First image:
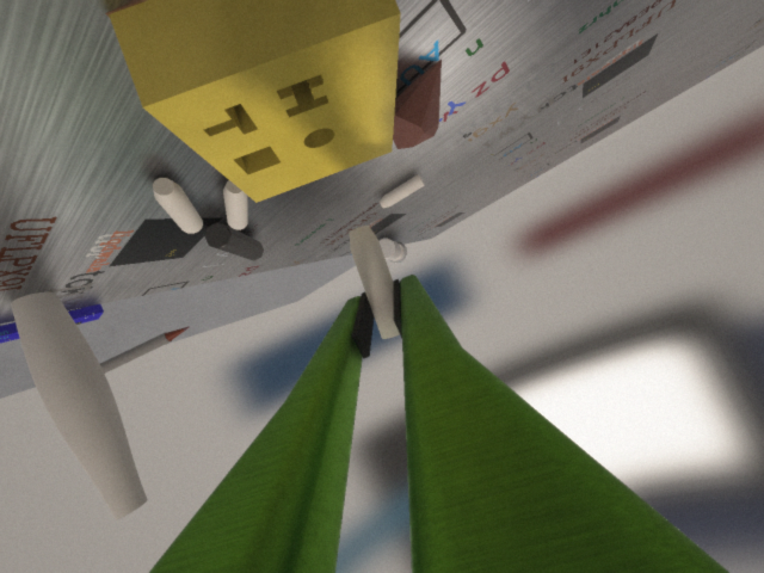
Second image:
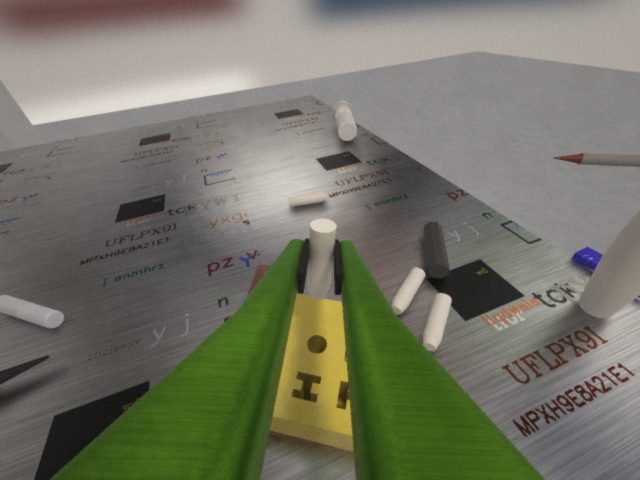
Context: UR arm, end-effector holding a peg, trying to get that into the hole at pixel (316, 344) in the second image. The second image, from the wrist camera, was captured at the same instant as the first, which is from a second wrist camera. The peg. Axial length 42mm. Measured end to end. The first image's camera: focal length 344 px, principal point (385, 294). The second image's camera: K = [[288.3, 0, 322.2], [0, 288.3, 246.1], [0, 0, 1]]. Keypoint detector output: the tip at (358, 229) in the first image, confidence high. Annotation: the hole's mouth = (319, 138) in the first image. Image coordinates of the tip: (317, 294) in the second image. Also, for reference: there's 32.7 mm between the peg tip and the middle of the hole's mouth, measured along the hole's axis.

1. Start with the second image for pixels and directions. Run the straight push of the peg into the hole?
Not yet. Tilt the peg's back end 3 degrees to the left and 5 degrees toward the viewer, pivoting on its tip. Shift the peg 9 mm toward the viewer. Then guide it straight in.
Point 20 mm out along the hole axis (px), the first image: (339, 191)
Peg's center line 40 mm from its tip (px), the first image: (394, 329)
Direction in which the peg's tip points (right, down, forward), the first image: [-0.33, -0.94, -0.07]
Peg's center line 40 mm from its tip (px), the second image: (323, 228)
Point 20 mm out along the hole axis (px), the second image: (317, 324)
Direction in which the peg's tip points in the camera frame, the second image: [-0.06, 0.80, 0.59]
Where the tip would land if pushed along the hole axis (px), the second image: (317, 330)
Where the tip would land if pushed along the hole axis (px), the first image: (327, 148)
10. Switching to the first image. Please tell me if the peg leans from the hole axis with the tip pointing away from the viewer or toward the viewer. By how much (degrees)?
Toward, 6 degrees
